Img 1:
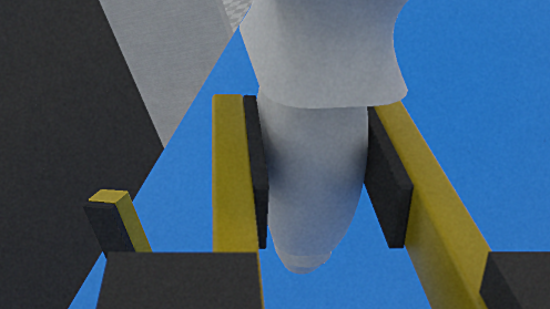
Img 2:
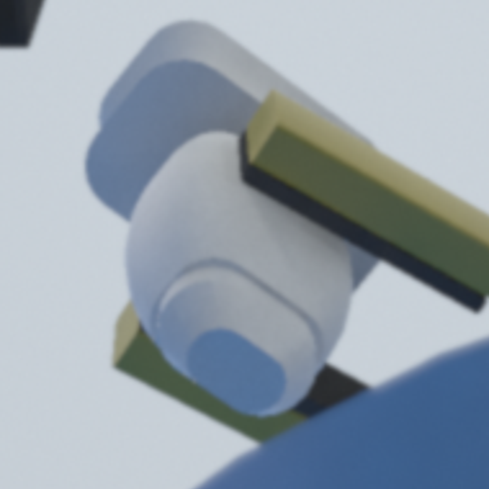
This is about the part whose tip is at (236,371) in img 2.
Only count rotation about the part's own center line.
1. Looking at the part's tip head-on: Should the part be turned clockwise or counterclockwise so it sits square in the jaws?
counterclockwise

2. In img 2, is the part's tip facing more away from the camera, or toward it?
toward

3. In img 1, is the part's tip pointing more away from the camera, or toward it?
away

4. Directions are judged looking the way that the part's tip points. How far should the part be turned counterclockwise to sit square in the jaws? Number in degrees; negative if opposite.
-5.3
